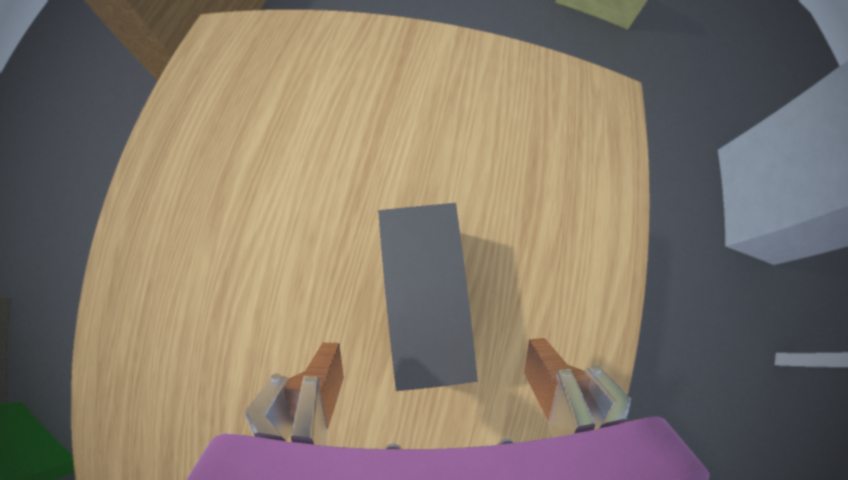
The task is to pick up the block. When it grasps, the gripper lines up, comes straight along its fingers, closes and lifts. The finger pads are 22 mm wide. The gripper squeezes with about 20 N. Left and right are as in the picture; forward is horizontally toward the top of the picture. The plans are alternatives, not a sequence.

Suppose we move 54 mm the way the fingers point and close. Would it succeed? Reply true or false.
true

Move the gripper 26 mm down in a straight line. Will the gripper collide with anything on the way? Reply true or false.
false

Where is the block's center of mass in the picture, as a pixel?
(425, 298)
